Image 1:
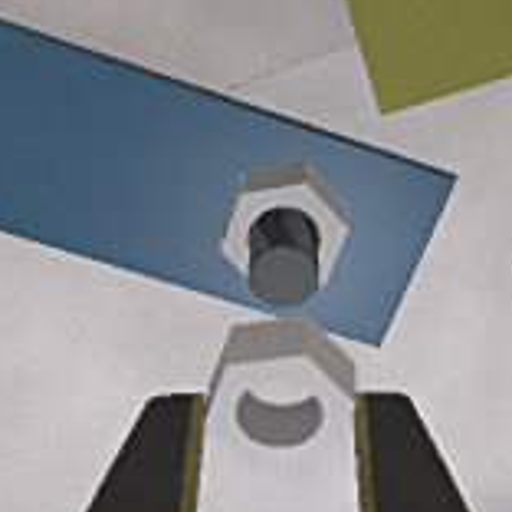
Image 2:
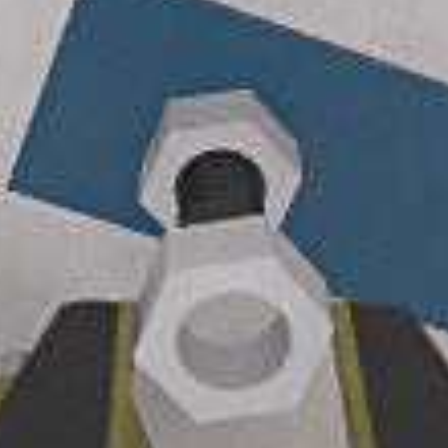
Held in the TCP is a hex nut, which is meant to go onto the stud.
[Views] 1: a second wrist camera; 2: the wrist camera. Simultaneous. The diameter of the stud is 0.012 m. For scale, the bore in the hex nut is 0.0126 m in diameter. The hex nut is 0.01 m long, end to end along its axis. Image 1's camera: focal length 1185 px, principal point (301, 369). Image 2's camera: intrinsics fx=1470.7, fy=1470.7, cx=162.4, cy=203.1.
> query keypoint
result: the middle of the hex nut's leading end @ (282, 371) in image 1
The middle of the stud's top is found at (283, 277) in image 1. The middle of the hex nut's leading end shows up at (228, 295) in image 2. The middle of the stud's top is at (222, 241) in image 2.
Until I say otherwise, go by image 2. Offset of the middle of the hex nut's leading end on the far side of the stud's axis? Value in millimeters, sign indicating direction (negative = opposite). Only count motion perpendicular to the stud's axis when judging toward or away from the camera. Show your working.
Image 2: leading end at (228, 295), stud at (222, 241)
Image 1: leading end at (282, 371), stud at (283, 277)
Let g be the gap along the axis, d the offset away from image 2's camera, and s the offset to the right in image 2
s ≈ 0.5 mm
In image 2 it looks 6.2 mm out along the axis: 0.52 g + 0.85 d = 6.2
In image 1 it looks 14.0 mm out along the axis: 0.48 g - 0.88 d + 0.08 s = 14.0
Solving: g = 20.0 mm, d = -4.9 mm
Answer: -4.9
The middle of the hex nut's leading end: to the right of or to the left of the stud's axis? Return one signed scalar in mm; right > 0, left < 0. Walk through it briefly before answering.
Leading end at (228, 295), stud at (222, 241)
Gap along the axis ≈ 20.1 mm
Pushed straight on, it lands at (224, 207)
Its miss has a component of 3.6 px right
Scale that way ≈ 7.89 px/mm
Offset = 3.6 / 7.89 = 0.5 mm
Answer: 0.5
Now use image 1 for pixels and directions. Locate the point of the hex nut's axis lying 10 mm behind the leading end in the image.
(279, 413)
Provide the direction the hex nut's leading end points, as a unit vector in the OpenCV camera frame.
[0.03, -0.60, 0.80]
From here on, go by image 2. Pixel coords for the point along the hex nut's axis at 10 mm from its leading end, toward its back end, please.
(233, 341)
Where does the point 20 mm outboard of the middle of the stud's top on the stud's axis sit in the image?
(225, 331)
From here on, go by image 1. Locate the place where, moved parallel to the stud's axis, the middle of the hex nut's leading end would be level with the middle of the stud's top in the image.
(283, 304)
